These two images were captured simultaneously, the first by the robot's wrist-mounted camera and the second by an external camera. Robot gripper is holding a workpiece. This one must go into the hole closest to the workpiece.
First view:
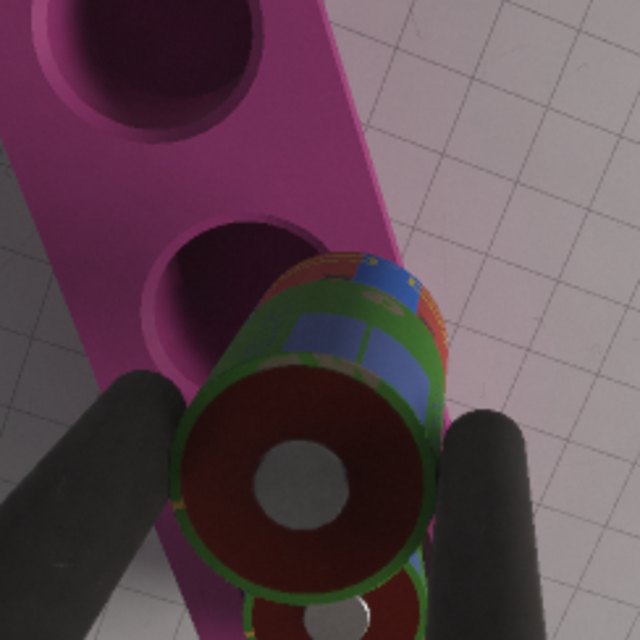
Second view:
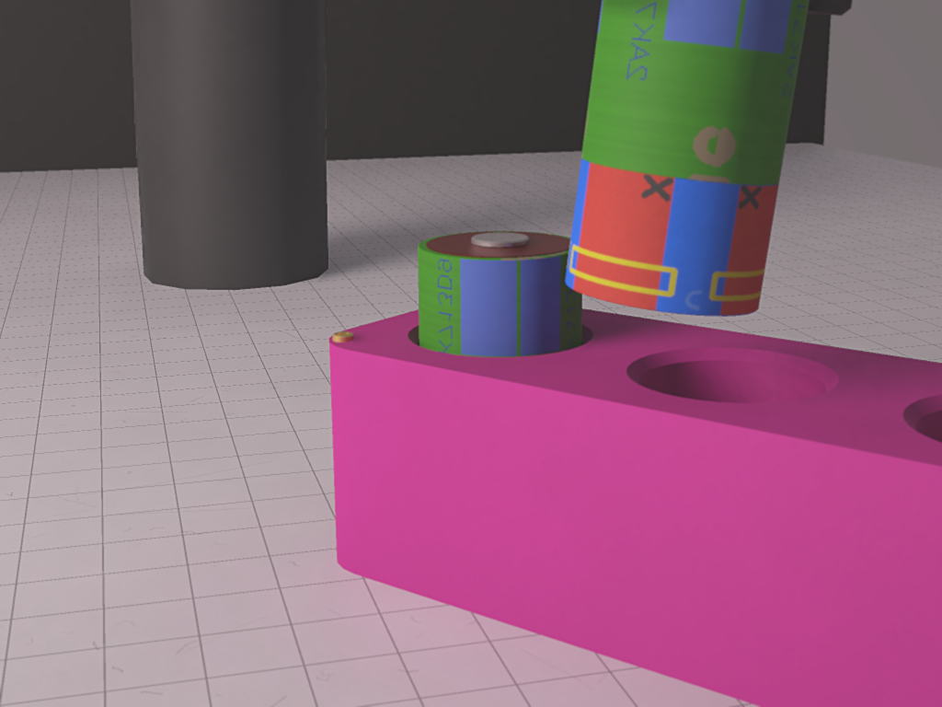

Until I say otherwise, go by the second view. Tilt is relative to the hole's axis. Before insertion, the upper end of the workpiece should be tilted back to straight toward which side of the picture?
Left
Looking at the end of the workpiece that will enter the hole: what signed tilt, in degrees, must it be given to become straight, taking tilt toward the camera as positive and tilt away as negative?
-2°
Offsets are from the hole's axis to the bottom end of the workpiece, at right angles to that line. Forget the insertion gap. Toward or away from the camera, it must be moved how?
Away from the camera
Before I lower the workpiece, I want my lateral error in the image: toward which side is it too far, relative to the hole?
The left.
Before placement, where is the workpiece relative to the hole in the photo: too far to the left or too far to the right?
It's too far to the left.
